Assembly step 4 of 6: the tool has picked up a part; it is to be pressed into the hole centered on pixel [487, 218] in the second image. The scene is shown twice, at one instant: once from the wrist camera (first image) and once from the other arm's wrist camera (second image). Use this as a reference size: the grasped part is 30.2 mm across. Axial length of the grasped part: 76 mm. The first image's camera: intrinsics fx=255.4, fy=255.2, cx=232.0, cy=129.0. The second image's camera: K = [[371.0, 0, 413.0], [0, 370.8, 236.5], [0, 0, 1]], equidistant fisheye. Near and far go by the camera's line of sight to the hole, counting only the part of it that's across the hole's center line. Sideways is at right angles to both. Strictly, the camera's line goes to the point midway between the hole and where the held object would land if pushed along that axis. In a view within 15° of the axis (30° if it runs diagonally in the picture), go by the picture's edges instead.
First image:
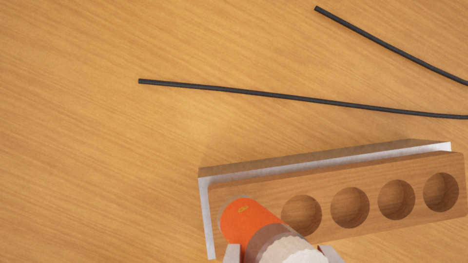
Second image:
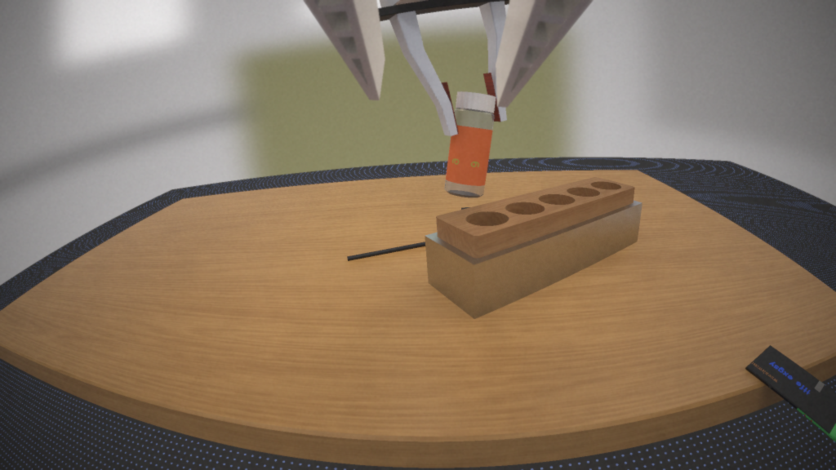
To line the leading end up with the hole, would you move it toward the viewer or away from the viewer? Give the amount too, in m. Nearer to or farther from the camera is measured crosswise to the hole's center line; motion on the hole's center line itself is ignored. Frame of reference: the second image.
0.0062 m toward
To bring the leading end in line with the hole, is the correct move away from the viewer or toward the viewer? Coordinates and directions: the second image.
Toward
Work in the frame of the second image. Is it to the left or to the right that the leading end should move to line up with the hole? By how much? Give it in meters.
0.0176 m right
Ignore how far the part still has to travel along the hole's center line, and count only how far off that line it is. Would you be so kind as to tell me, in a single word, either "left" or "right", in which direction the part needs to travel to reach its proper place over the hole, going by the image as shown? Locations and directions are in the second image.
right
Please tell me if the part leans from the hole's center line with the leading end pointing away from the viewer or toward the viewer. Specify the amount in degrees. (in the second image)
5° toward
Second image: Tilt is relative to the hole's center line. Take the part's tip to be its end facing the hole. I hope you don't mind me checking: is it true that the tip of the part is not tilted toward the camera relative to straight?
No
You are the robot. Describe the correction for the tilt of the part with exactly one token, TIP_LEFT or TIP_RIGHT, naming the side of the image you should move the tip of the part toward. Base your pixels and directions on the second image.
TIP_RIGHT
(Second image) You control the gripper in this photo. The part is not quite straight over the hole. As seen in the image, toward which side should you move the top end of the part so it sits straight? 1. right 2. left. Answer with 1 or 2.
2
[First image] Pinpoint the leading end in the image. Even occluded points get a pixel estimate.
(237, 215)
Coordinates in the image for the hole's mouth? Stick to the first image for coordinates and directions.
(250, 224)
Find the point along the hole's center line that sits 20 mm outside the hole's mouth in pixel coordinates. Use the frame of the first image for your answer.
(256, 236)
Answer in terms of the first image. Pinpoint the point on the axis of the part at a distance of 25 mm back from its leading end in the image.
(252, 231)
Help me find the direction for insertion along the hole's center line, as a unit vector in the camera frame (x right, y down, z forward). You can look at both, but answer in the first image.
[-0.12, -0.03, 0.99]
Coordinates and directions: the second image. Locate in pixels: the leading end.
(463, 193)
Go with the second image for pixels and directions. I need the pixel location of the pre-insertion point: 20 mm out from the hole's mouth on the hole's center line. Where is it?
(486, 193)
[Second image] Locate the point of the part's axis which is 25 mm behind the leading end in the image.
(468, 161)
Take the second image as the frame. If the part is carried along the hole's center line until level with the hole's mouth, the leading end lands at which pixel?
(464, 216)
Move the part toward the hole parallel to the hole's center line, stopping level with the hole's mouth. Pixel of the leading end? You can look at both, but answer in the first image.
(234, 206)
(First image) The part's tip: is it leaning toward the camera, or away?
toward
